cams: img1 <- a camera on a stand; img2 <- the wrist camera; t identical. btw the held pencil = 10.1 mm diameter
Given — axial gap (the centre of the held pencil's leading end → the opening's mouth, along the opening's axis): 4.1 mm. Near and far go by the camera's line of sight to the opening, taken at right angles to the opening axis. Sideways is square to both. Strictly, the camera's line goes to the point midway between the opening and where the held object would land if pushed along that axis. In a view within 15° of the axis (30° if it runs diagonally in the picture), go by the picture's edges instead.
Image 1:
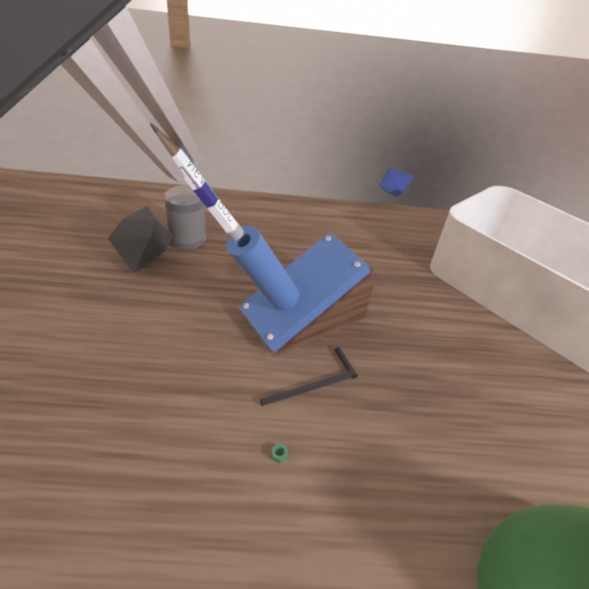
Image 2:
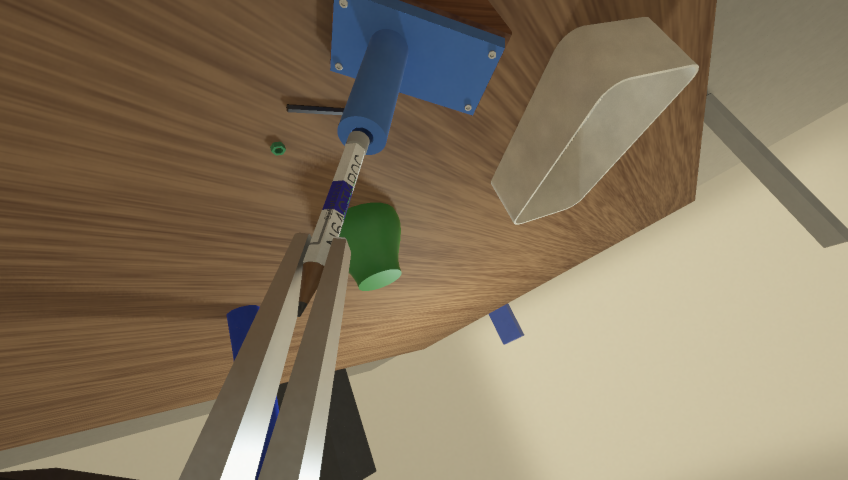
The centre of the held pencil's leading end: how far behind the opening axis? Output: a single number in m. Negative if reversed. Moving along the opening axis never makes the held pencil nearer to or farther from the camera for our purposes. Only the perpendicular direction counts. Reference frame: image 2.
-0.002
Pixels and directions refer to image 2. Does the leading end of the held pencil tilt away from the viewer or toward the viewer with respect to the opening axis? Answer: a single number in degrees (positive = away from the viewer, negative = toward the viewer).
3
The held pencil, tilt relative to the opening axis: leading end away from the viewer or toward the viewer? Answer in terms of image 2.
away
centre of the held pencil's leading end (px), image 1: [237, 235]
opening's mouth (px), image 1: [242, 240]
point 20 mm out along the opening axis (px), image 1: [228, 221]
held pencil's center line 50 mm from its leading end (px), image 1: [195, 181]
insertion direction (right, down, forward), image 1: [0.34, 0.50, 0.80]
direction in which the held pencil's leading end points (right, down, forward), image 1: [0.37, 0.52, 0.77]
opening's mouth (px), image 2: [361, 136]
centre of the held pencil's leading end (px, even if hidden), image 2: [359, 138]
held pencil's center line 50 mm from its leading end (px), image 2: [331, 220]
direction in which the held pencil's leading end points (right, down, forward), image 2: [0.12, -0.81, 0.58]
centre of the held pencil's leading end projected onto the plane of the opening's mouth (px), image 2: [361, 132]
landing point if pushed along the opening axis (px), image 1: [240, 238]
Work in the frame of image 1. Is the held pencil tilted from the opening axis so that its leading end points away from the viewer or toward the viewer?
toward
